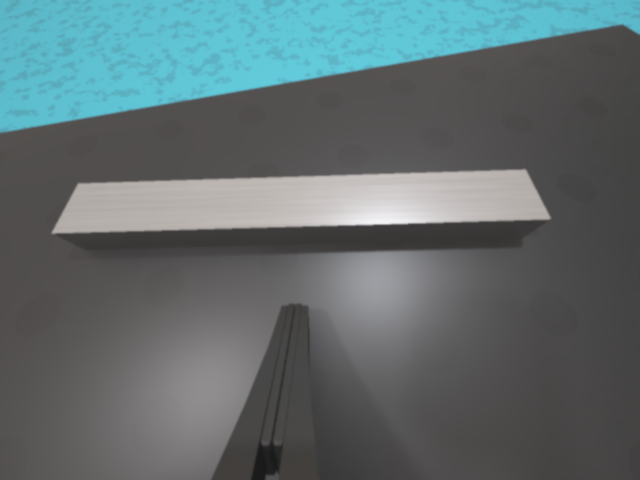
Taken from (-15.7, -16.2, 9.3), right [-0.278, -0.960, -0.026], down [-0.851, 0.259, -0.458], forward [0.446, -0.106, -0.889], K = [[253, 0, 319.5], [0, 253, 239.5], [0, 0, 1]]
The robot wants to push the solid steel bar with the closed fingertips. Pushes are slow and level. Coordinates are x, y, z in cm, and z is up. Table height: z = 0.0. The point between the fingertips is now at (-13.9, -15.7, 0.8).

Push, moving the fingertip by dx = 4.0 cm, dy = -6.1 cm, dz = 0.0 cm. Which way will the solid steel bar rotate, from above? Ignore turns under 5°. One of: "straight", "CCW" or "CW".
CCW

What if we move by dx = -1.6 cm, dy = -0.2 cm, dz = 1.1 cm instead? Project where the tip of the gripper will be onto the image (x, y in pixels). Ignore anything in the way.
(313, 365)

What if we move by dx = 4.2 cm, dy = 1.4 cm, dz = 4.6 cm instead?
(175, 117)
